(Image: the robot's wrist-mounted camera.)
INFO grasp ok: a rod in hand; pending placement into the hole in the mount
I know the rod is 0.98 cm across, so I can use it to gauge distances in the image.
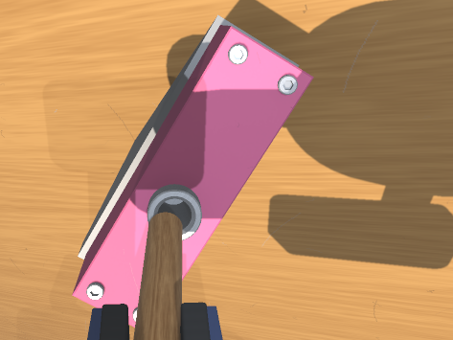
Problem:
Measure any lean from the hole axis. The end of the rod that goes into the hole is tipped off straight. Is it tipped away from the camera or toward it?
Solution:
toward

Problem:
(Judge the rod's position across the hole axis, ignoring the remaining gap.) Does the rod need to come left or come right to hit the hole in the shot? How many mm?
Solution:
Right, 2.7 mm

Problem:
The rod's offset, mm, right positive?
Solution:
-2.7 mm

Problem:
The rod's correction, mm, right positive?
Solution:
2.7 mm

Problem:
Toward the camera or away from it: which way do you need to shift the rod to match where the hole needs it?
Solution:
Toward

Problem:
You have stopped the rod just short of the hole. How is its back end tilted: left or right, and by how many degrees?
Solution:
Left, 2°

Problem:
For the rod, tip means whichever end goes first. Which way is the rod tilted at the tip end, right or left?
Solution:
Right

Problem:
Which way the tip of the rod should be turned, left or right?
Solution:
It should be turned to the left.
